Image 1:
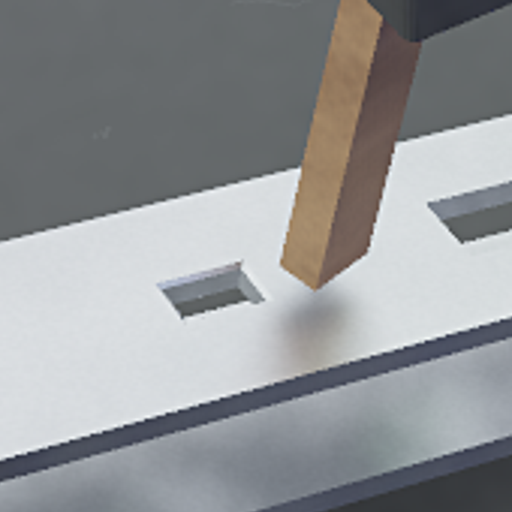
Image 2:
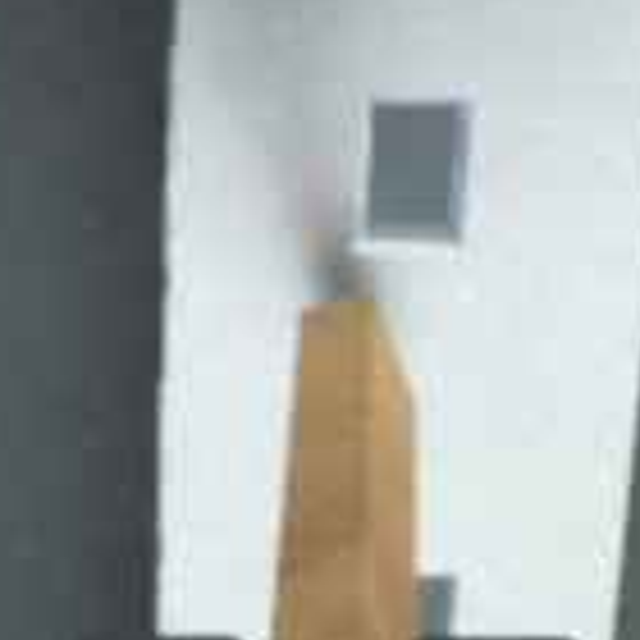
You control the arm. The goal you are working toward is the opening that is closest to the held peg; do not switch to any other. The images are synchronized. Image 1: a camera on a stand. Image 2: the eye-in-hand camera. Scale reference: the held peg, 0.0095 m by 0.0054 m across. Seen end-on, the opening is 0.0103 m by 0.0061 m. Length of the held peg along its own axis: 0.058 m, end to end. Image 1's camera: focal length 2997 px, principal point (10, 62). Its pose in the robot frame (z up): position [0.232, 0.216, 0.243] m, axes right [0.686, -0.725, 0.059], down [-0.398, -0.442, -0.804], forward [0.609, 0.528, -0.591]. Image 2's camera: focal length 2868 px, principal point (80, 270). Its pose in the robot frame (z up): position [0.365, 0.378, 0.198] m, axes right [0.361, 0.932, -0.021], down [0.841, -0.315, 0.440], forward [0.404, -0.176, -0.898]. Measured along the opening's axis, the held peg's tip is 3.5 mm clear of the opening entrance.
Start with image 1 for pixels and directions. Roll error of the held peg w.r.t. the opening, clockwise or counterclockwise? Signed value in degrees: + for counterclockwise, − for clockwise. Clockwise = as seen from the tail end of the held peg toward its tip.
21.7

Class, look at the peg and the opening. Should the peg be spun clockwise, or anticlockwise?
clockwise

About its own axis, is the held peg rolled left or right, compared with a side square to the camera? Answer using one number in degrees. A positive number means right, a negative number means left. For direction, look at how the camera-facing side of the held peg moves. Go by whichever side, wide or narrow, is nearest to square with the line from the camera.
-29.9

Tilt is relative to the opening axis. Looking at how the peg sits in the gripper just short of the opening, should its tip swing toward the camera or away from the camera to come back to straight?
Its tip should swing 3.9° toward the camera.

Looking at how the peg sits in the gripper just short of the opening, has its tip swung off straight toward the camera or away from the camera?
Its tip has swung 3.9° away from the camera.

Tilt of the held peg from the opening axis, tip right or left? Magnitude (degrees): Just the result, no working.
Left, 3.4°

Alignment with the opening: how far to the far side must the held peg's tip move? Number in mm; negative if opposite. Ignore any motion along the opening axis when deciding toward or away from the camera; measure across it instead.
-4.0

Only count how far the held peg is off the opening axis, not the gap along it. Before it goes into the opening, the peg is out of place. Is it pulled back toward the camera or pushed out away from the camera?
Pushed out
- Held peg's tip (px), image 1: (323, 260)
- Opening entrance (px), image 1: (214, 291)
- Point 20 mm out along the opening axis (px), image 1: (232, 152)
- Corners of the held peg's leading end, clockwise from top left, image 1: (278, 267), (331, 229), (367, 254), (314, 293)
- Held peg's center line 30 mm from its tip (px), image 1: (372, 61)
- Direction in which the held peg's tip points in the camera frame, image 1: [-0.11, 0.75, 0.65]
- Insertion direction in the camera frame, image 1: [-0.06, 0.80, 0.59]
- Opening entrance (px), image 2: (413, 177)
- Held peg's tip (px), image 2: (359, 358)
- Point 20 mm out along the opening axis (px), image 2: (441, 312)
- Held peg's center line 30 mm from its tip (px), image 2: (347, 602)
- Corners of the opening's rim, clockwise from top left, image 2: (372, 104), (465, 106), (454, 247), (363, 245)
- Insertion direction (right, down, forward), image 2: [0.02, -0.44, 0.90]
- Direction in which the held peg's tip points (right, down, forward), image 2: [0.11, -0.45, 0.89]
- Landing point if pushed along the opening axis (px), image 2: (355, 334)
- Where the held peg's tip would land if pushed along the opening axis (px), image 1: (319, 284)

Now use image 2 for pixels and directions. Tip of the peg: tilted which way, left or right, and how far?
5.1° to the right

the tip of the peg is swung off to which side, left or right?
right
